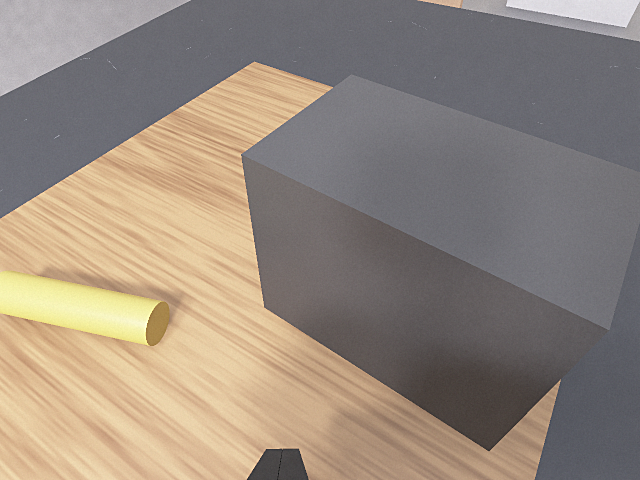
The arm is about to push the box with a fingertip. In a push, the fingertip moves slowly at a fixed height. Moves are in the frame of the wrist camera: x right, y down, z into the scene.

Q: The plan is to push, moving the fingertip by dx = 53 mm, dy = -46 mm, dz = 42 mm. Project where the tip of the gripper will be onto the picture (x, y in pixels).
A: (412, 303)

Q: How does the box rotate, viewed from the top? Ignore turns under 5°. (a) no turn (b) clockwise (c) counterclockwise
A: c
